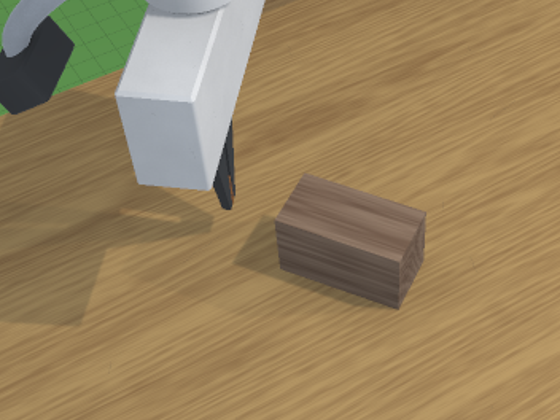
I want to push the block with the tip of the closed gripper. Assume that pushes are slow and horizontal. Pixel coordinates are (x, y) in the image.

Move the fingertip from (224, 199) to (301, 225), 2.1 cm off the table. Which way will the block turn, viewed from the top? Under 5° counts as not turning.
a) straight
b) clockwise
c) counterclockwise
a
